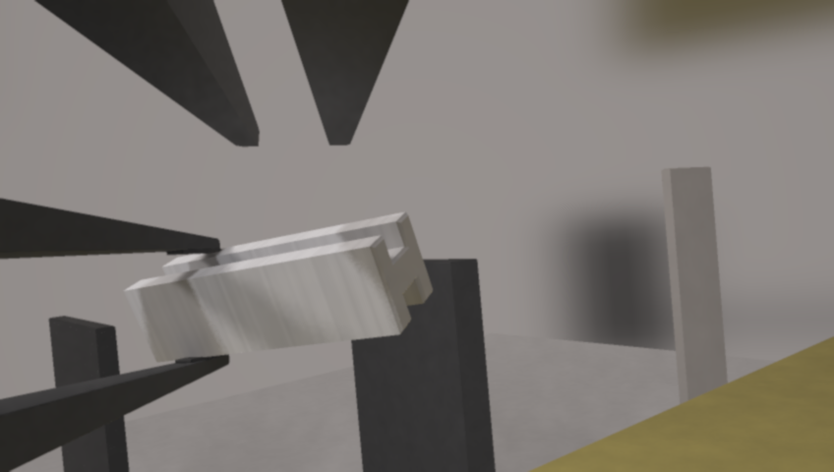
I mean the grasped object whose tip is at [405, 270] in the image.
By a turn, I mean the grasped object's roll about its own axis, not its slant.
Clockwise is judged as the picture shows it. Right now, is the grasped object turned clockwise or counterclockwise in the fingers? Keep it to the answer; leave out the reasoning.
counterclockwise

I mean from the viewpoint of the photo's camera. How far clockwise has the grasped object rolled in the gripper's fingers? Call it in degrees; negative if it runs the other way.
-21.9

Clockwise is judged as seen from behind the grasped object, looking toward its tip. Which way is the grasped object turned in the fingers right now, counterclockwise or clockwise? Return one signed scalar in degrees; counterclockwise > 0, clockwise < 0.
-21.9
